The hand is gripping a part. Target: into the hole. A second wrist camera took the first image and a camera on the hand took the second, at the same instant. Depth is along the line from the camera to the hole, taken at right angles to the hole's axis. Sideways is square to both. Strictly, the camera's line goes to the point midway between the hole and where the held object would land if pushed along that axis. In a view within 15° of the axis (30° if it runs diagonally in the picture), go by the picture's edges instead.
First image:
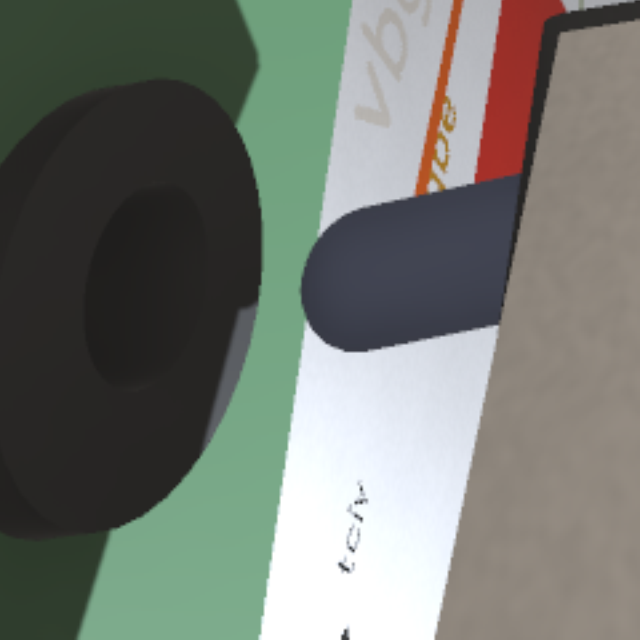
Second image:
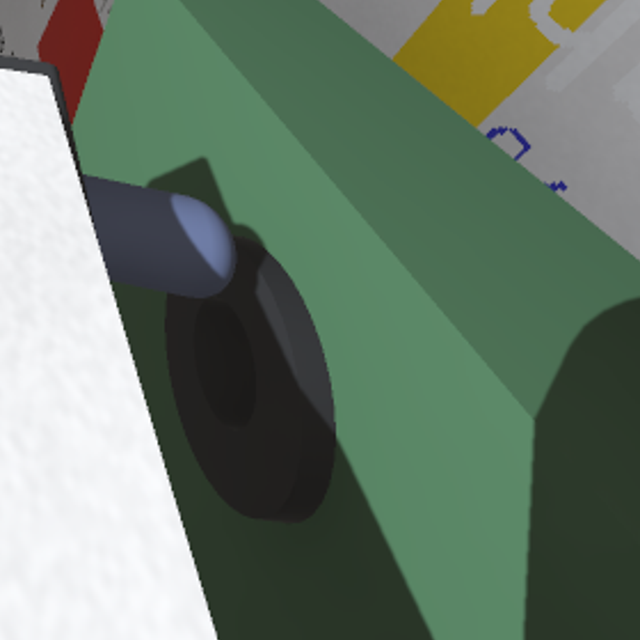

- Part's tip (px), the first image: (310, 288)
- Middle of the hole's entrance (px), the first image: (151, 281)
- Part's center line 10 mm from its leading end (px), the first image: (473, 254)
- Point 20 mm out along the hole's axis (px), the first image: (529, 222)
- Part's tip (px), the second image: (228, 253)
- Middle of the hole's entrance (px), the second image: (222, 360)
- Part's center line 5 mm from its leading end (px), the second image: (170, 241)
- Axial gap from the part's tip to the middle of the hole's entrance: 3 mm
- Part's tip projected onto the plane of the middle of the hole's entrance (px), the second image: (259, 258)
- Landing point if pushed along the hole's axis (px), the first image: (267, 295)
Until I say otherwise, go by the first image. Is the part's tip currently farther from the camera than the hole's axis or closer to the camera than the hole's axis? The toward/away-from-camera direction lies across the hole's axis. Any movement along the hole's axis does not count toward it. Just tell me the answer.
Farther
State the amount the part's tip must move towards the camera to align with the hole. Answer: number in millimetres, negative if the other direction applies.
10
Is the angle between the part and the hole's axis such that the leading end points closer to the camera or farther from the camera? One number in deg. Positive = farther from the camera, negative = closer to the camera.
-1
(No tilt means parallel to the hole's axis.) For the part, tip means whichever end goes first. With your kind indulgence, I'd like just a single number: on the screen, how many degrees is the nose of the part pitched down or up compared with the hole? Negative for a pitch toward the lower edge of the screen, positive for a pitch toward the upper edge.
-3°
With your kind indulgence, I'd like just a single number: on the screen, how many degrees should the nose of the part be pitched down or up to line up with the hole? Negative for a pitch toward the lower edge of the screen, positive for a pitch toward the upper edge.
+3°
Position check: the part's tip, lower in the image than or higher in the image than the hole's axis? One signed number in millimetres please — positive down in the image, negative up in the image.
1
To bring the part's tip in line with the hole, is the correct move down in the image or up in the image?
Up
